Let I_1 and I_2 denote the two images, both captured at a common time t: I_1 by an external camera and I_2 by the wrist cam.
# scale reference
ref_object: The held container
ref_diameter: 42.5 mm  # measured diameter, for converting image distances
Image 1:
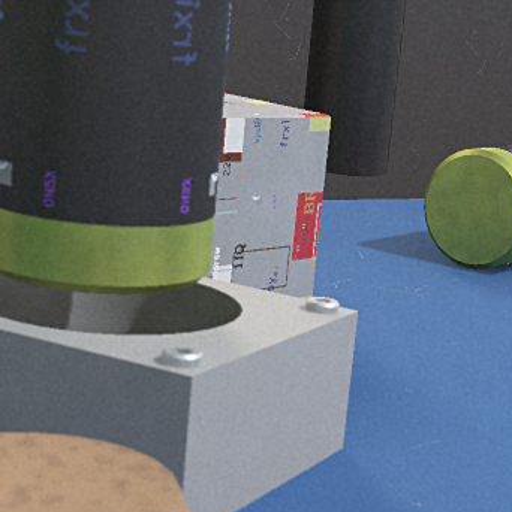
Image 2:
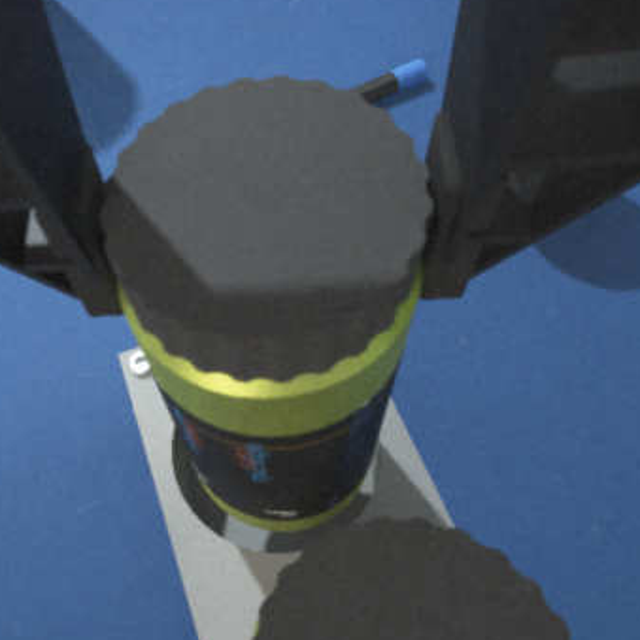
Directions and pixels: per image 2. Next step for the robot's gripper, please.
It's lined up and straight, so slide it straight in.
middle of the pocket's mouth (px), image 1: (106, 298)
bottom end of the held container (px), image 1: (96, 269)
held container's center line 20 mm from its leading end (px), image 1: (102, 165)
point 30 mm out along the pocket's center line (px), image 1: (116, 142)
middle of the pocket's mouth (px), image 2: (273, 445)
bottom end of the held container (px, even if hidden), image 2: (279, 443)
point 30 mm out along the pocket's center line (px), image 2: (268, 401)
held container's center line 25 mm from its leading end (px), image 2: (276, 406)
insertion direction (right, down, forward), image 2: [0.17, 0.48, 0.86]
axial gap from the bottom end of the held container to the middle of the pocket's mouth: 0.55 cm
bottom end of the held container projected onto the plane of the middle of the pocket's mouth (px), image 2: (280, 450)
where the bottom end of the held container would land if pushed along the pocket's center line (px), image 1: (94, 297)
